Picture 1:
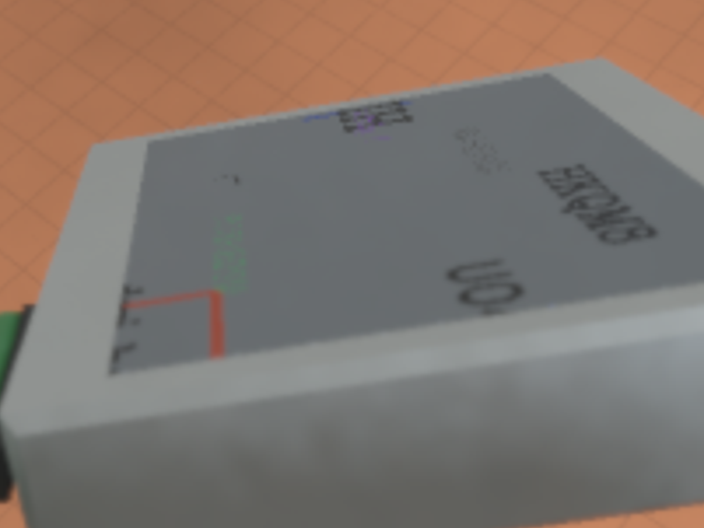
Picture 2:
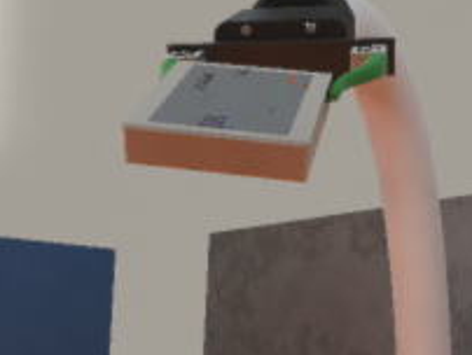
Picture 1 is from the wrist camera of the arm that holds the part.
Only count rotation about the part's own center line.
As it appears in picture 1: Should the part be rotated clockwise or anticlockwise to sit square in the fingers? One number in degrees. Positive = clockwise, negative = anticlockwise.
7
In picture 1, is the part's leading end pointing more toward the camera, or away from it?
Away
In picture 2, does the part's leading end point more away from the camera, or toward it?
Toward
